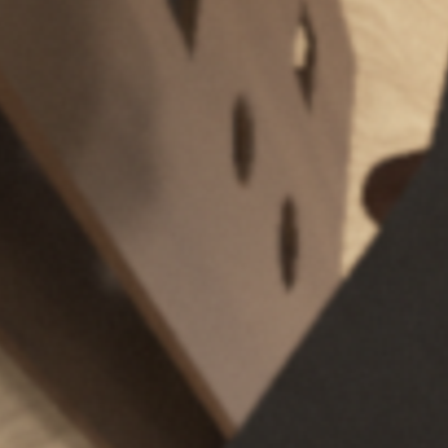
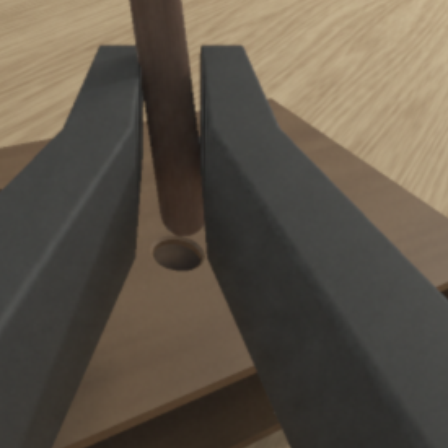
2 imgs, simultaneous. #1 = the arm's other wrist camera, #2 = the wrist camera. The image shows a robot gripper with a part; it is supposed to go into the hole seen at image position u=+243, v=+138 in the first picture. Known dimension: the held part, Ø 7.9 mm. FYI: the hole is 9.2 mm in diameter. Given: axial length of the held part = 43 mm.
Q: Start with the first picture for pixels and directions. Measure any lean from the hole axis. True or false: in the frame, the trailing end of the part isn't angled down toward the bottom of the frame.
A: True
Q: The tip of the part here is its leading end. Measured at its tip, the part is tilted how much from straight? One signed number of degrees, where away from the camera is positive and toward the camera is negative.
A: +7°
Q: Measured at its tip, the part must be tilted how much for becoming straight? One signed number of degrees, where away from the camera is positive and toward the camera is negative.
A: -7°
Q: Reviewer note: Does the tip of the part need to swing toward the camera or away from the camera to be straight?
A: The tip needs to swing 7° toward the camera.
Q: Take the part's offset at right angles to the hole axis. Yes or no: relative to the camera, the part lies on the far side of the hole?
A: No
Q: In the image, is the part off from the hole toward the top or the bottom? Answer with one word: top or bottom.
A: bottom
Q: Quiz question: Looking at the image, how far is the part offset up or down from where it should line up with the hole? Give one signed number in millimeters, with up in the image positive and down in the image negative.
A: -6.6 mm
